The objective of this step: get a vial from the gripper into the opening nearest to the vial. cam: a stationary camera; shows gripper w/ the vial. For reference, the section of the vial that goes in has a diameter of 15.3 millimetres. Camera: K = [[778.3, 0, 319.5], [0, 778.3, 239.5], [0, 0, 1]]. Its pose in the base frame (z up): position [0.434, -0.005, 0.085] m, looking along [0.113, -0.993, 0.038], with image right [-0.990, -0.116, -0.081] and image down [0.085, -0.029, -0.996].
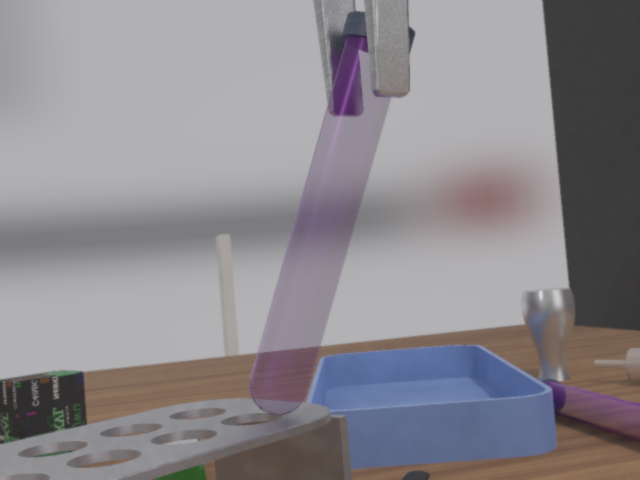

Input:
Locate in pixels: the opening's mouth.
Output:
[251, 418]

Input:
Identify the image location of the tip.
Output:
[270, 412]

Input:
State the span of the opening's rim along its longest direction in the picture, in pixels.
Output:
61 px

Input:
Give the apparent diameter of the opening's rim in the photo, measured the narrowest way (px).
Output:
11 px

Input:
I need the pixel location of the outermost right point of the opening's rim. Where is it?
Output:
[281, 415]

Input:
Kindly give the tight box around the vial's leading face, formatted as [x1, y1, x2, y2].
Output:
[265, 410, 276, 415]

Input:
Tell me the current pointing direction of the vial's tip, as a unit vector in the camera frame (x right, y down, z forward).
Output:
[-0.27, 0.96, 0.03]

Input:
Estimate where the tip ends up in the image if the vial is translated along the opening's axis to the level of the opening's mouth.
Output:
[271, 417]

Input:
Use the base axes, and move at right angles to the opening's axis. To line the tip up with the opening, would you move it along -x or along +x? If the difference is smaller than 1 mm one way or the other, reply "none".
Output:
+x

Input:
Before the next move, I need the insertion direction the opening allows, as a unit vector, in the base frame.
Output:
[0.00, 0.00, -1.00]

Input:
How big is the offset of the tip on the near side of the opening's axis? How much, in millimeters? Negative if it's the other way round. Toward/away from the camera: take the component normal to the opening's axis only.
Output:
1.1

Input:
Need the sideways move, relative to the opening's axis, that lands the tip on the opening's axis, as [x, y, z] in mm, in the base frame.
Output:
[5.3, 0.0, 0.0]

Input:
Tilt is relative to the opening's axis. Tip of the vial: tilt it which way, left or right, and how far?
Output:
20° to the right

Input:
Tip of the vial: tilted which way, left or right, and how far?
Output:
20° to the left

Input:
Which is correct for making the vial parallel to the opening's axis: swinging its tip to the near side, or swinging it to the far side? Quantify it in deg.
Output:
near side, 6°

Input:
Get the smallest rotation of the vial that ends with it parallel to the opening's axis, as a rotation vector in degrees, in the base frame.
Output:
[1, 21, 0]

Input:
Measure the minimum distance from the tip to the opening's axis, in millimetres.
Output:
5.3 mm
